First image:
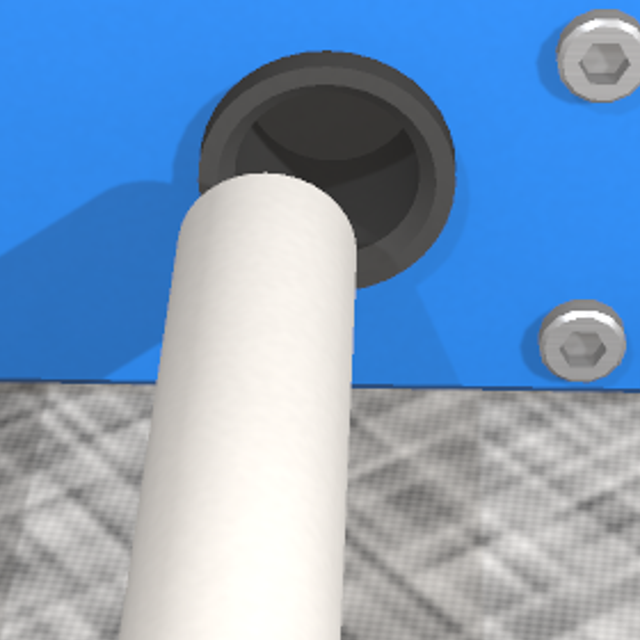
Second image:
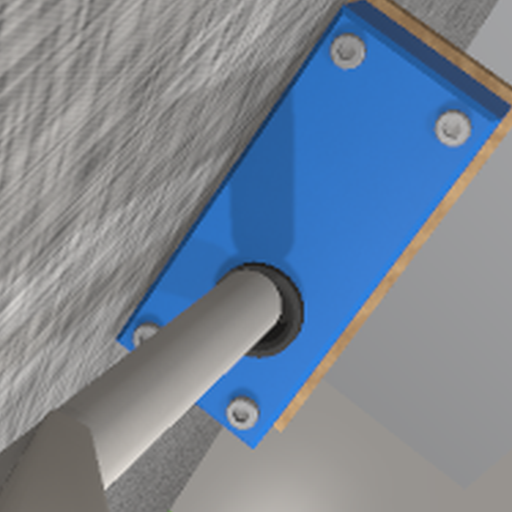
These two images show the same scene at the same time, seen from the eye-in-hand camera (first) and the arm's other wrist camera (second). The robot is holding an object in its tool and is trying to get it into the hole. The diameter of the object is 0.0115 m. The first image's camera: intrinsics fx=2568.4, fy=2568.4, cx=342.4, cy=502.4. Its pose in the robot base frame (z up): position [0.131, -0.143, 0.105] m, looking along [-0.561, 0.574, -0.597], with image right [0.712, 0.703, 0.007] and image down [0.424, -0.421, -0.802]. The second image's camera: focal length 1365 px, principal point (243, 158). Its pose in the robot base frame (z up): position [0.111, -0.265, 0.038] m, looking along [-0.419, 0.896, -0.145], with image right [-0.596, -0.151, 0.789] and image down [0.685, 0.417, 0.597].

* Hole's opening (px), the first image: (326, 182)
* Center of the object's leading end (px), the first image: (267, 251)
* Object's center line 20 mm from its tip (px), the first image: (249, 433)
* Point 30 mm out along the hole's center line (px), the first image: (314, 447)
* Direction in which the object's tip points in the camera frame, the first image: [0.03, -0.60, 0.80]
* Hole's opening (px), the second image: (254, 311)
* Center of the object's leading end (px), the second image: (249, 302)
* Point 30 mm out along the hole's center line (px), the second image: (198, 364)
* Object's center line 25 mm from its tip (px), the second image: (200, 344)
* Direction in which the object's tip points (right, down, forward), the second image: [0.30, -0.16, 0.94]
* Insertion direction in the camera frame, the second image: [0.30, -0.17, 0.94]
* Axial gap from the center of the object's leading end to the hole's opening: 6.9 mm
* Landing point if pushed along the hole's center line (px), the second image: (260, 292)
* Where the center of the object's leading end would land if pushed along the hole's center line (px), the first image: (271, 197)

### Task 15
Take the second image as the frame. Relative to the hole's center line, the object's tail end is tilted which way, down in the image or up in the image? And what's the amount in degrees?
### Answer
1 degree up

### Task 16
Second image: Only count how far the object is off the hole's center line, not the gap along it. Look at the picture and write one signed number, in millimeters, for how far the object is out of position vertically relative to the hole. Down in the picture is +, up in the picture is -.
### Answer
-3.7 mm

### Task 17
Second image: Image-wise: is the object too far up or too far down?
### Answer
Too far up

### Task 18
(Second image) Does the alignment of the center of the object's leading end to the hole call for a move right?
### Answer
No

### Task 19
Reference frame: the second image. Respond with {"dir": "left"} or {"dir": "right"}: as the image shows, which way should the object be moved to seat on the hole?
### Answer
{"dir": "left"}

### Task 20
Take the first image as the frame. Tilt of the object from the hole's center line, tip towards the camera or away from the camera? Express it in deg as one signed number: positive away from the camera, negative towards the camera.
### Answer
0
